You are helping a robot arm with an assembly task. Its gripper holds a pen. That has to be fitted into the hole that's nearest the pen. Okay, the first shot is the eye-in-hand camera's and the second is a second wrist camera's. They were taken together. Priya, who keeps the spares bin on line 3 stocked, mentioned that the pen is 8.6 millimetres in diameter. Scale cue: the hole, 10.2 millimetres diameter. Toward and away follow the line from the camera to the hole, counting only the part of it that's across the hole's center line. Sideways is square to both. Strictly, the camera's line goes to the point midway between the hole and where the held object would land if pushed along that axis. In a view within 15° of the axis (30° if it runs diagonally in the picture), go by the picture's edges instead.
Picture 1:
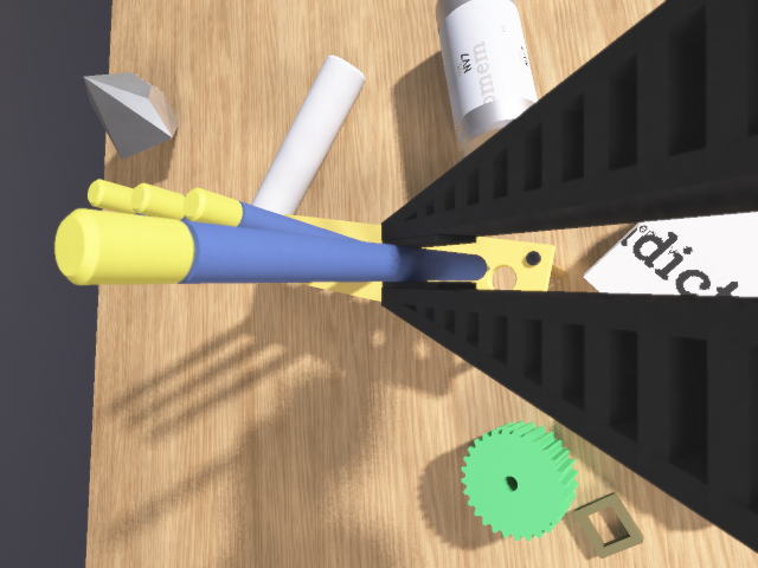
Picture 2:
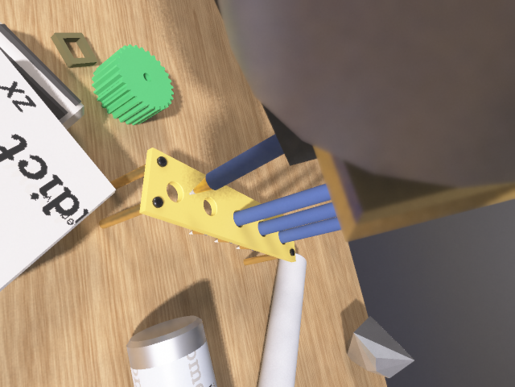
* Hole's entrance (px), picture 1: [501, 279]
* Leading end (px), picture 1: [489, 268]
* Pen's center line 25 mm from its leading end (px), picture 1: [462, 266]
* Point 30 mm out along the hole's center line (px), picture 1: [471, 267]
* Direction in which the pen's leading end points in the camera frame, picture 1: [0.53, 0.01, 0.85]
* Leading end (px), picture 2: [189, 194]
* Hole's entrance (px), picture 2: [175, 191]
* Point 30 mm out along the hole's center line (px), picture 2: [222, 172]
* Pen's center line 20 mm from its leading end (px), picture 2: [221, 176]
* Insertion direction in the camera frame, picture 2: [-0.81, 0.29, 0.51]
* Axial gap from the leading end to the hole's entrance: 7.3 mm
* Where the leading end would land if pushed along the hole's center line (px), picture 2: [179, 198]
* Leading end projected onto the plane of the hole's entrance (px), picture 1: [496, 271]

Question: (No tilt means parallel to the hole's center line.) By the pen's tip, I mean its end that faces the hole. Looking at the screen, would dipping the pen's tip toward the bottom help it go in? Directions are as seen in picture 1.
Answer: Yes

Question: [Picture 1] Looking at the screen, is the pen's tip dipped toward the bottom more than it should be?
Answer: No

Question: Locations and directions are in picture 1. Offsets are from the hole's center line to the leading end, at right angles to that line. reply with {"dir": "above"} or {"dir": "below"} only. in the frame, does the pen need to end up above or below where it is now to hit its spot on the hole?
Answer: {"dir": "below"}

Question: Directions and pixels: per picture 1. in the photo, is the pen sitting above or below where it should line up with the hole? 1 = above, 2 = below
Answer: 1

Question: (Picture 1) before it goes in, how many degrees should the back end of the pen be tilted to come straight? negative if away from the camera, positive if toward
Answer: -3°

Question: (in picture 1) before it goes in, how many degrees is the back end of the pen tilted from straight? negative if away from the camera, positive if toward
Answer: +3°

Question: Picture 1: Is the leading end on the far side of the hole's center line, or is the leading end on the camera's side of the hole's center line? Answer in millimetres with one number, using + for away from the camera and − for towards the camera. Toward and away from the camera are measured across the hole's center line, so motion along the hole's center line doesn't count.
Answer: +3.0

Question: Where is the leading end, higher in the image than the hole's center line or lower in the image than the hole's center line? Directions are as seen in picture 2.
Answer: Lower

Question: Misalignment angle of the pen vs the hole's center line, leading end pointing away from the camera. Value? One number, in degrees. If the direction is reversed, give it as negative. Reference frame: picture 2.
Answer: -3
